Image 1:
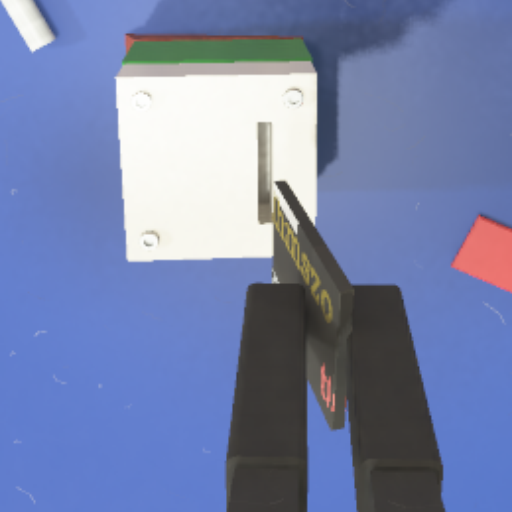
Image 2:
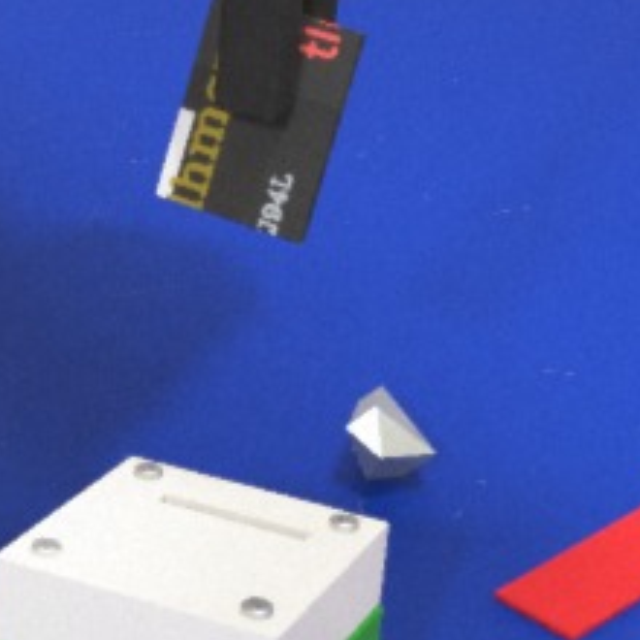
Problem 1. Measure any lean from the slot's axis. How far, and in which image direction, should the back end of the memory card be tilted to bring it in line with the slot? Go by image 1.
11° to the left
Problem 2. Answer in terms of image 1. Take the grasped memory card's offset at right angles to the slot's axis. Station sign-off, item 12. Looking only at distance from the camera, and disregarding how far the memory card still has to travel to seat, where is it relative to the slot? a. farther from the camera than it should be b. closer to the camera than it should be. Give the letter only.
b
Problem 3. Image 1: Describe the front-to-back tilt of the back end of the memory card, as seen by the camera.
Leaning away from the camera
